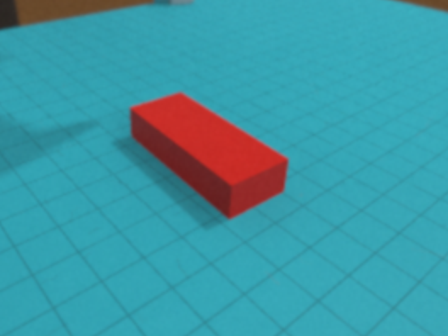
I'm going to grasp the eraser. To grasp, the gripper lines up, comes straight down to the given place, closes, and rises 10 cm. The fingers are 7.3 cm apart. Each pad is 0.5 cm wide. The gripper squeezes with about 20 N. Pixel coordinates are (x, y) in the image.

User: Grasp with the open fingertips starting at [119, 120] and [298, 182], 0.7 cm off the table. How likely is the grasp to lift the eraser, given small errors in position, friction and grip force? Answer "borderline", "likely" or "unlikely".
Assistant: borderline
